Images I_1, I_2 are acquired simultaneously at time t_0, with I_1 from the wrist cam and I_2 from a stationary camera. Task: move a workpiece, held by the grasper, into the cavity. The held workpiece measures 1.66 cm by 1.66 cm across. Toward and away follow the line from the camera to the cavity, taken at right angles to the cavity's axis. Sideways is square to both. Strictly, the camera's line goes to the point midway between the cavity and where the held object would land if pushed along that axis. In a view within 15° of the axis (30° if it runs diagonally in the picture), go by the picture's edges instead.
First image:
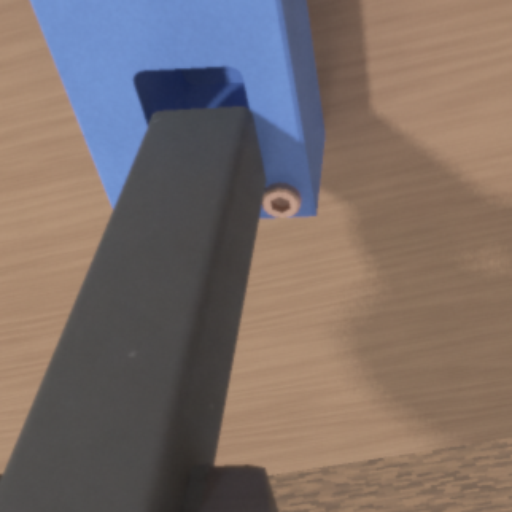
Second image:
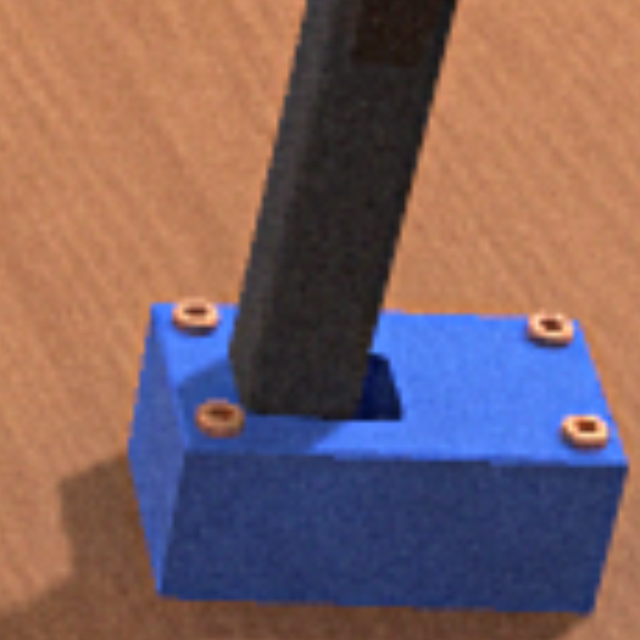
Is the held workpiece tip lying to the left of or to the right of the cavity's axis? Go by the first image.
right
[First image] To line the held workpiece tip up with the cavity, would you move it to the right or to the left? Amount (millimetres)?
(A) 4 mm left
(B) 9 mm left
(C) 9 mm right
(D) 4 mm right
A
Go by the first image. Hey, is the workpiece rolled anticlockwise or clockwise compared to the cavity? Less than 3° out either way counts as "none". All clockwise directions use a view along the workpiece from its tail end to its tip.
none
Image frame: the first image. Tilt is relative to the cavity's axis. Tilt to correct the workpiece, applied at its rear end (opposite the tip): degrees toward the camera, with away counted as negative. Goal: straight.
-2°
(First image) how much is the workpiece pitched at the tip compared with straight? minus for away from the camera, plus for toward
-2°
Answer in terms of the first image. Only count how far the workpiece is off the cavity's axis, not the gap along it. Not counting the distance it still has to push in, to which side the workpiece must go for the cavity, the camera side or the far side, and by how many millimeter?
To the camera side, 6 mm.
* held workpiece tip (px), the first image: (211, 149)
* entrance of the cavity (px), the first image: (197, 114)
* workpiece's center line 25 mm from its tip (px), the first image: (182, 249)
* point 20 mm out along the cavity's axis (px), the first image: (171, 193)
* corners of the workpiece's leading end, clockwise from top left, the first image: (149, 110), (251, 104), (268, 186), (173, 191)
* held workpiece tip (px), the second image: (290, 384)
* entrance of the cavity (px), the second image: (336, 385)
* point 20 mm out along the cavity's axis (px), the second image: (359, 266)
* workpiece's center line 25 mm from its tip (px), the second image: (325, 236)
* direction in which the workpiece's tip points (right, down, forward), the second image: [-0.08, 0.78, 0.63]
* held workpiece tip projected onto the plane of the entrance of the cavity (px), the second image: (289, 387)
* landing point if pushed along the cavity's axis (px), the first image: (211, 147)
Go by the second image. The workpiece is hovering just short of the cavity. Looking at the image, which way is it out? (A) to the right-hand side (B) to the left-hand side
B
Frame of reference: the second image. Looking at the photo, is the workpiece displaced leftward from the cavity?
Yes
